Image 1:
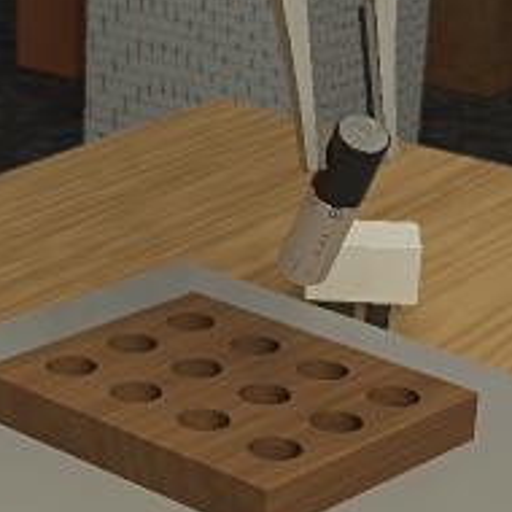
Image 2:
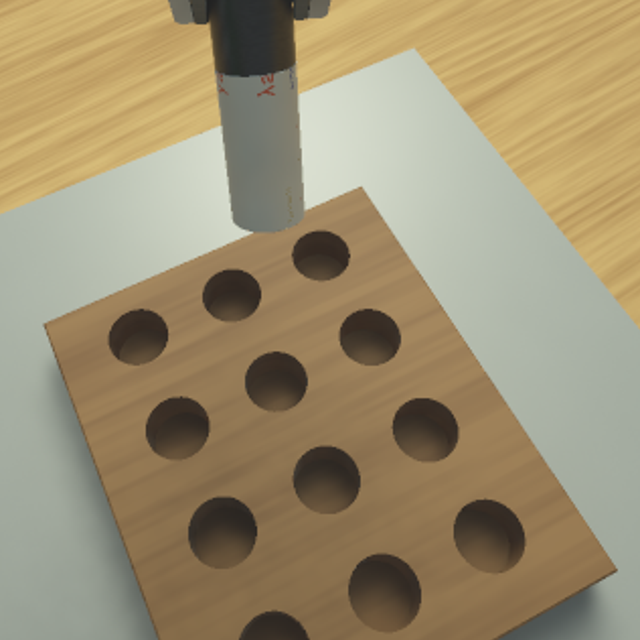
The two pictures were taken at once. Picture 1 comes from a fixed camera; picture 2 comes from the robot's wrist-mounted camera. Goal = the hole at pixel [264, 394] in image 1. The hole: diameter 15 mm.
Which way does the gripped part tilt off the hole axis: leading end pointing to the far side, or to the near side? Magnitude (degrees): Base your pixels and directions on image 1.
far side, 26 deg
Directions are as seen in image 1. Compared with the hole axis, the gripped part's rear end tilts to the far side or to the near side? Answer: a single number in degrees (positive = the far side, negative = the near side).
-26
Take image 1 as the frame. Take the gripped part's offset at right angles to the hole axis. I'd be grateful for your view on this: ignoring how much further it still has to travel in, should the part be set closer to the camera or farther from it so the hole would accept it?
farther
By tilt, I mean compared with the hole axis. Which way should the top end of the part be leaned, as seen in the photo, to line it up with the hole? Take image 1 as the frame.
Left
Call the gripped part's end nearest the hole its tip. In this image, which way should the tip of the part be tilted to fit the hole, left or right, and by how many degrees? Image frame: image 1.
Right, 15 degrees
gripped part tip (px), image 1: (302, 266)
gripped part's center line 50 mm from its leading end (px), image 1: (363, 133)
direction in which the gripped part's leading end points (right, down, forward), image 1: [-0.23, 0.60, 0.77]
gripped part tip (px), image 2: (268, 216)
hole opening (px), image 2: (276, 381)
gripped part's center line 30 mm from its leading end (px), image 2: (255, 63)
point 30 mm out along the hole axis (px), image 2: (273, 331)
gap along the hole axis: 44 mm
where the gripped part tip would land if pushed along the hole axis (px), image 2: (273, 311)
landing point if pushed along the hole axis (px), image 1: (292, 419)
